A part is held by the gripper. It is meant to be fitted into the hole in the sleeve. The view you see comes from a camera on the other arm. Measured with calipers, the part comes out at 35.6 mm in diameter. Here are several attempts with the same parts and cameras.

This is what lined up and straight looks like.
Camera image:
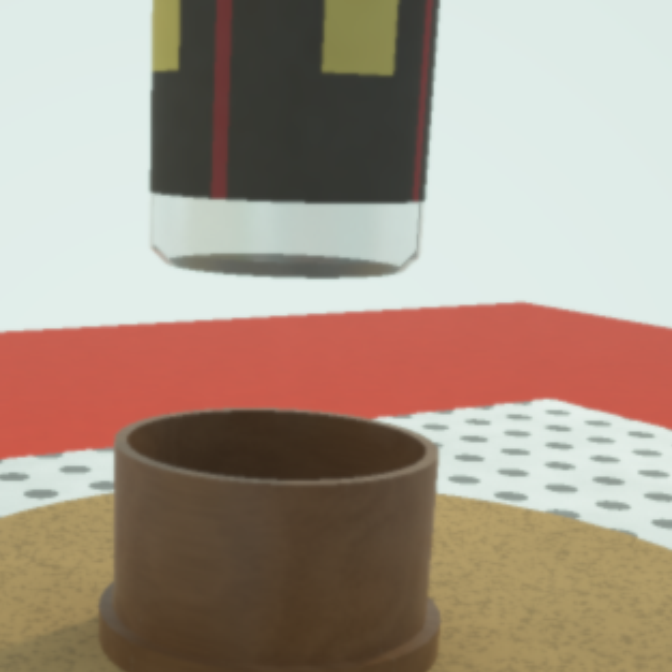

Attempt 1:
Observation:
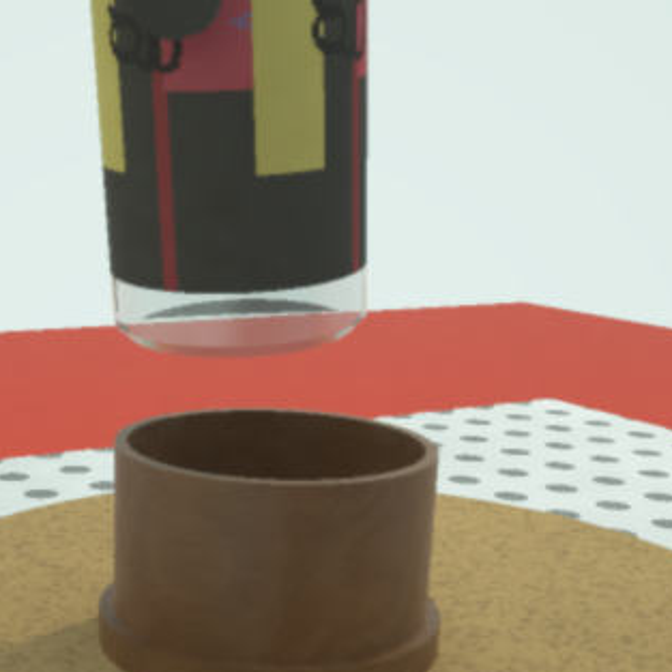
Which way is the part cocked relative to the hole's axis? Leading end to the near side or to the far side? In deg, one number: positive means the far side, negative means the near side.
7
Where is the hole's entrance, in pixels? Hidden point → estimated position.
[276, 441]
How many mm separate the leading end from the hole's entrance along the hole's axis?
14.1 mm

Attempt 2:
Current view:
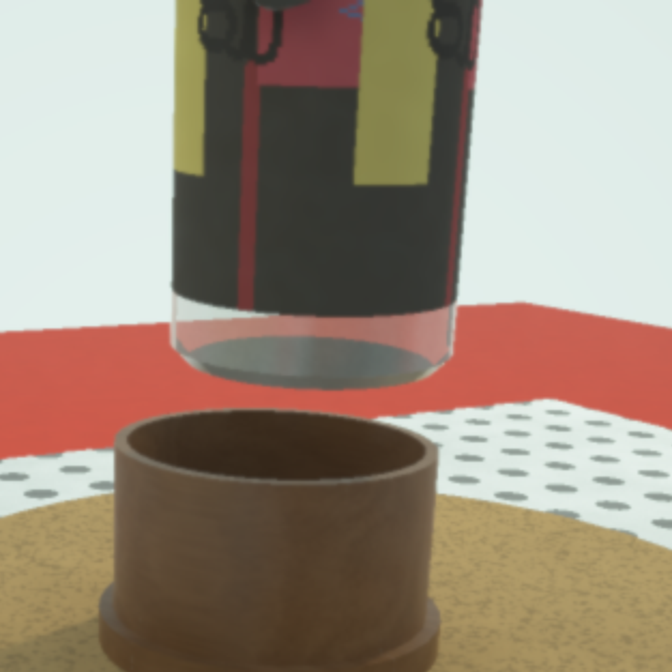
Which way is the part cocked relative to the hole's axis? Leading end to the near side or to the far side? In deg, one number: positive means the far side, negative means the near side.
3
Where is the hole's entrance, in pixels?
[276, 441]
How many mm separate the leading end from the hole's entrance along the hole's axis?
12.8 mm

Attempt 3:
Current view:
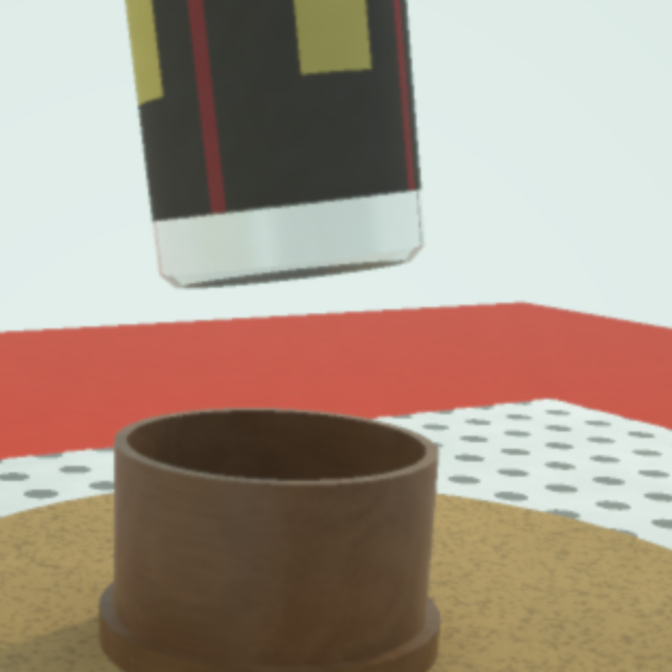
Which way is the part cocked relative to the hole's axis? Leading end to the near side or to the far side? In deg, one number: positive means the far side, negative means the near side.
-3
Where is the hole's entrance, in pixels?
[276, 441]
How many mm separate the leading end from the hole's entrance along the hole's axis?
22.5 mm

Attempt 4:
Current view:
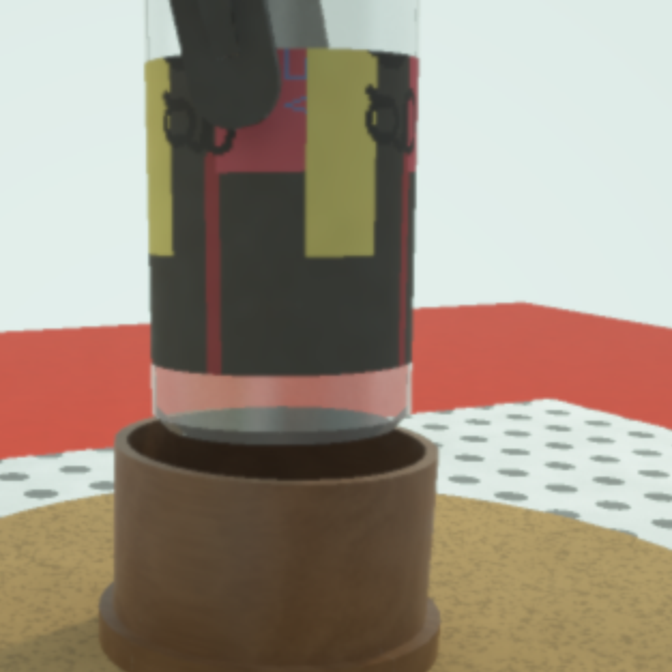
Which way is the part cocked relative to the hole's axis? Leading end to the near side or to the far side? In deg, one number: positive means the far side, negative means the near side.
-3
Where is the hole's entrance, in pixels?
[276, 441]
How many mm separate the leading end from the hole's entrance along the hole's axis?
1.9 mm

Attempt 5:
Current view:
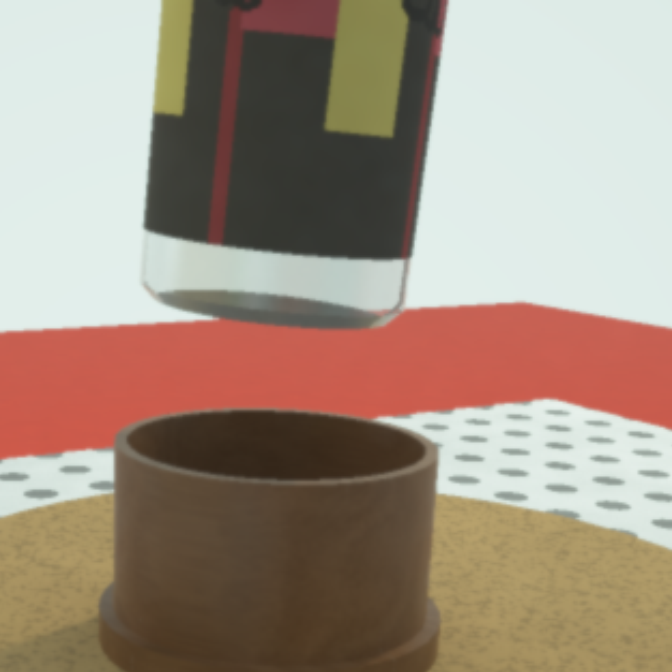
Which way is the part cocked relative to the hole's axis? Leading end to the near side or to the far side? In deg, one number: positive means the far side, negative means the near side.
0
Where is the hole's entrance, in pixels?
[276, 441]
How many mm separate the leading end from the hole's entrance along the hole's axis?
17.9 mm
